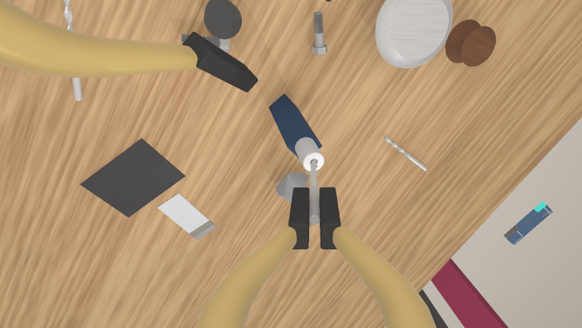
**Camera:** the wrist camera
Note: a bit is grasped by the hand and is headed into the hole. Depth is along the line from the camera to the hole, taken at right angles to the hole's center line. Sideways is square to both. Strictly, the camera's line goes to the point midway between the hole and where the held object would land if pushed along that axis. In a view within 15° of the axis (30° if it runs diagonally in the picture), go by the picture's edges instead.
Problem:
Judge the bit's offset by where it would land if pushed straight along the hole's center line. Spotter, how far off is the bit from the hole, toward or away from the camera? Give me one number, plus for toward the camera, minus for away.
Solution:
+3.6 mm
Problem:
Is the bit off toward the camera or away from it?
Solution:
toward
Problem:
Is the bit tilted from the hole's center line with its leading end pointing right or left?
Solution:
right
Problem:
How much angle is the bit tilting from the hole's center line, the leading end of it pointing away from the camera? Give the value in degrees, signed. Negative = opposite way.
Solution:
18
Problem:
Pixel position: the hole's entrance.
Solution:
(313, 162)
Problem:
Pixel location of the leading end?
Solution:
(314, 162)
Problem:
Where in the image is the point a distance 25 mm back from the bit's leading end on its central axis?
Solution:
(314, 180)
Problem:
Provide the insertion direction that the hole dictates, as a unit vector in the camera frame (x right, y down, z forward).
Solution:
[-0.28, -0.50, 0.82]
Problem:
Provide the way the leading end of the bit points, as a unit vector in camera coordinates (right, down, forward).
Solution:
[0.01, -0.33, 0.94]
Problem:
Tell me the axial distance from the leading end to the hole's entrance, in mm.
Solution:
4.8 mm
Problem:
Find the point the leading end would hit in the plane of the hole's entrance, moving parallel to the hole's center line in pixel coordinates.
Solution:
(311, 157)
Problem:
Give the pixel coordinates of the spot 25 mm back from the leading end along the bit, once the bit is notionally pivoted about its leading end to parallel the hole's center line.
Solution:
(329, 189)
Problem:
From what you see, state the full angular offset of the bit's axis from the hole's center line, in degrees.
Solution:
20°
